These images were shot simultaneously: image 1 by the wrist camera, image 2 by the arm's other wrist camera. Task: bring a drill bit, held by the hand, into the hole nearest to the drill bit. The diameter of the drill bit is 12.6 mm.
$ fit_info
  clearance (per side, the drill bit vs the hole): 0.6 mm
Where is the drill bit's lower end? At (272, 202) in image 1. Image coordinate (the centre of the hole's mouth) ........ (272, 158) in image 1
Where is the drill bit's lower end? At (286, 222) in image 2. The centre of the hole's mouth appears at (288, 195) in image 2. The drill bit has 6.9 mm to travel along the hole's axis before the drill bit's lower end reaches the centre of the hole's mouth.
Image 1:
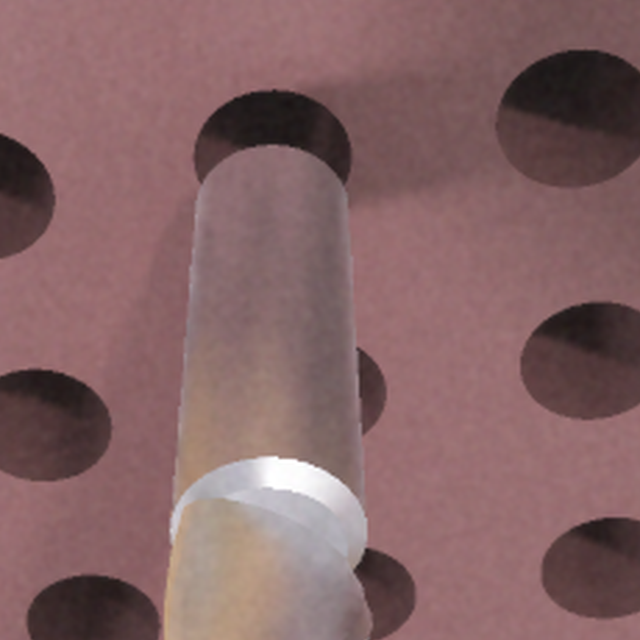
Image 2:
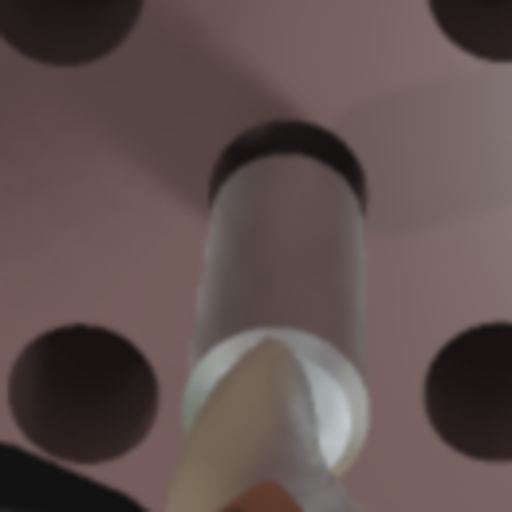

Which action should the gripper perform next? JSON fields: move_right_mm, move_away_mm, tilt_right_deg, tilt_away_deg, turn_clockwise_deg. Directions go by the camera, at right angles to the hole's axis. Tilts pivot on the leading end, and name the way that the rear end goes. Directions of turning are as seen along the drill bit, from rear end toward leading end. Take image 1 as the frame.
{"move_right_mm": 0.0, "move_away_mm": 0.0, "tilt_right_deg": 0, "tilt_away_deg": 0, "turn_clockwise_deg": 0}
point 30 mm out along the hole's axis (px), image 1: (273, 377)
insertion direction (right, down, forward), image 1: [0.00, -0.49, 0.87]
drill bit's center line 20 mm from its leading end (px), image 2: (281, 311)
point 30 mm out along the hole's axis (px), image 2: (278, 324)
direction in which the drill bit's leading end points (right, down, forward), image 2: [0.00, -0.42, 0.91]
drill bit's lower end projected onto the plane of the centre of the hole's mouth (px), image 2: (288, 196)
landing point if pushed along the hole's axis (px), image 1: (272, 158)
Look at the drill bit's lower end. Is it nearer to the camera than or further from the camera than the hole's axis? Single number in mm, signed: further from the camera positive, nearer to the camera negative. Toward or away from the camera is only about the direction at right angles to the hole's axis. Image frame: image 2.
0.0
